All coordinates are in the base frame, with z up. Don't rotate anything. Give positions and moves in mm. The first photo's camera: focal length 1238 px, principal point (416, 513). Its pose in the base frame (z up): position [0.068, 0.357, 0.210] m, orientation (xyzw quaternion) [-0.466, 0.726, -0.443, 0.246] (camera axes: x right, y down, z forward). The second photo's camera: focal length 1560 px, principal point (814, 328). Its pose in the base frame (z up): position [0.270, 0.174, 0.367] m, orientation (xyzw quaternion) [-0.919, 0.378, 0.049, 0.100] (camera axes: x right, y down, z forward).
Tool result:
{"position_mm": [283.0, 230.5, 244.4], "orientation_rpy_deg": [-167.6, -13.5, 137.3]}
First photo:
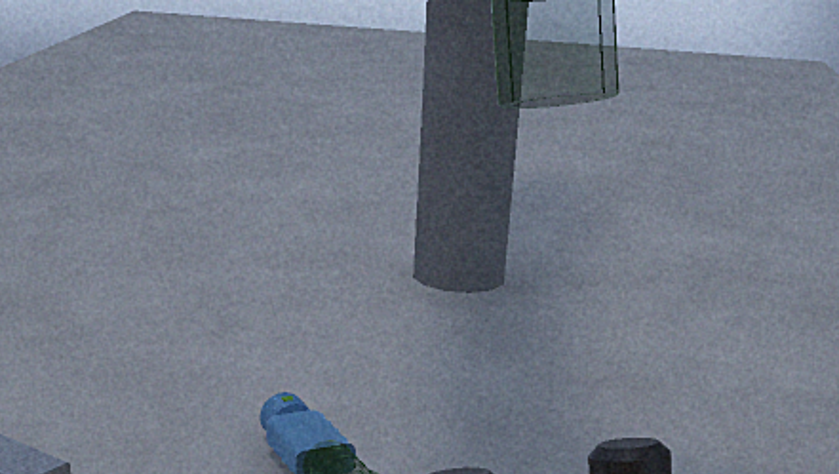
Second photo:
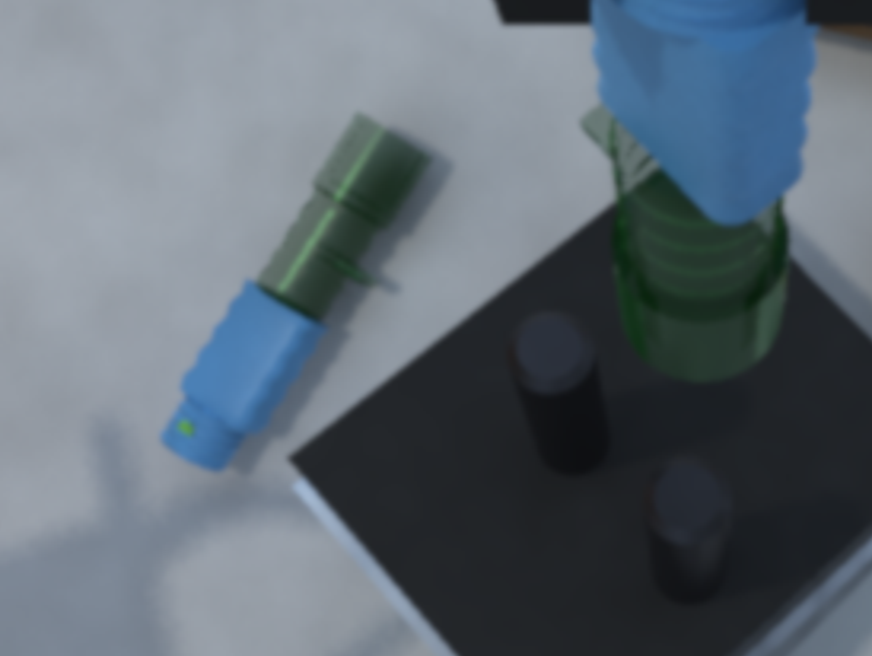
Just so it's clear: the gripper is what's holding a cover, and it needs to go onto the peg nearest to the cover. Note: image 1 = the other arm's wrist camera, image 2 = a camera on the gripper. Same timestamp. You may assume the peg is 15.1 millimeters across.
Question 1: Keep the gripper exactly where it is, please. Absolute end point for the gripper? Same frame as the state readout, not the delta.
[283.0, 230.5, 244.4]
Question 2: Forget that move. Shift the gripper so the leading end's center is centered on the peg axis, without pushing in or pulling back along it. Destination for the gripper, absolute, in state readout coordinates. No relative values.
[275.4, 224.9, 246.9]
